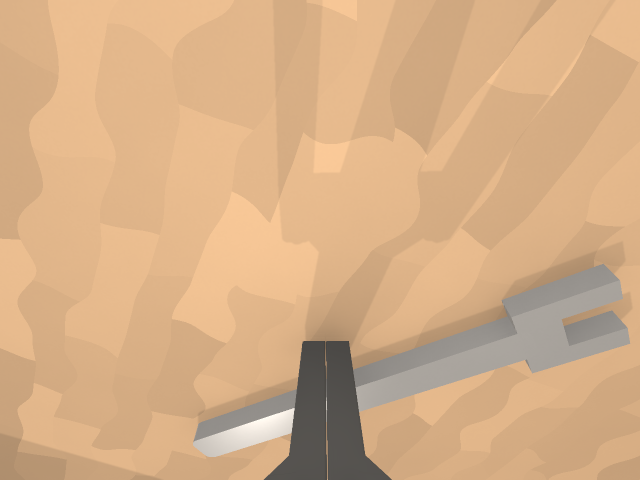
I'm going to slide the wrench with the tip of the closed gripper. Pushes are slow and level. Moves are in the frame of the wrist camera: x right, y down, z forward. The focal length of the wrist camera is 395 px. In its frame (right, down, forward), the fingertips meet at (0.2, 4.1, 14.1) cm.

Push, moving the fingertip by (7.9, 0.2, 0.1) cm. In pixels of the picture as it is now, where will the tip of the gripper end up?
(545, 359)

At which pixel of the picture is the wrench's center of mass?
(398, 376)

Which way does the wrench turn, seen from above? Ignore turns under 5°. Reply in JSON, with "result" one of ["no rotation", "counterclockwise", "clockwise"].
{"result": "clockwise"}

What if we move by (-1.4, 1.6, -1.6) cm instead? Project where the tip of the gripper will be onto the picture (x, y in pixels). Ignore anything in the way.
(282, 418)
